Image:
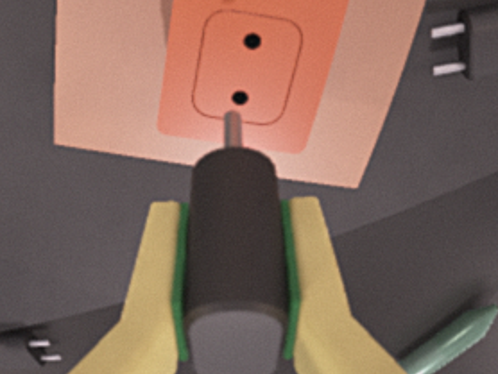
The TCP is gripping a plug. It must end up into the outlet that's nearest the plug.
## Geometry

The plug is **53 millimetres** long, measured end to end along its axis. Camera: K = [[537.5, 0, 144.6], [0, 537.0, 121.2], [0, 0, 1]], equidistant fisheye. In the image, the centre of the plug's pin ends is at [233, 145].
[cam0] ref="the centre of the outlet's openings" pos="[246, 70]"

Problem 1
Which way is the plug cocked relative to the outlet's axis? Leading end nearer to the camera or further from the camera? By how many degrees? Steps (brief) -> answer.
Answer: If it were straight, the plug would be seen about 35° from end-on
It's seen about 44° from end-on
Its rear end leans 44 - 35 = 9° further from the camera, so its leading end points nearer to the camera
Answer: 9° nearer
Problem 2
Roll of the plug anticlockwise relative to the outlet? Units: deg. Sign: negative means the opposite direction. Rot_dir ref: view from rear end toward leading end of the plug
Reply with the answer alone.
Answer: 13
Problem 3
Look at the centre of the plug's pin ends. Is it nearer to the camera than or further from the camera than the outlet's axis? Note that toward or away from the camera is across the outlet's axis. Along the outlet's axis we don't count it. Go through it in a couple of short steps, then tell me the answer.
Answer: Leading end at [233, 145], outlet at [246, 70]
Gap along the axis ≈ 34.6 mm
Pushed straight in, it lands at [230, 78]
Its miss has a component of 7.0 px further from the camera
Scale that way ≈ 3.01 px/mm
Offset = 7.0 / 3.01 = 2.3 mm
Answer: further
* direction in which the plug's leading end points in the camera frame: [0.10, -0.66, 0.74]
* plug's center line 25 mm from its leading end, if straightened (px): [235, 215]
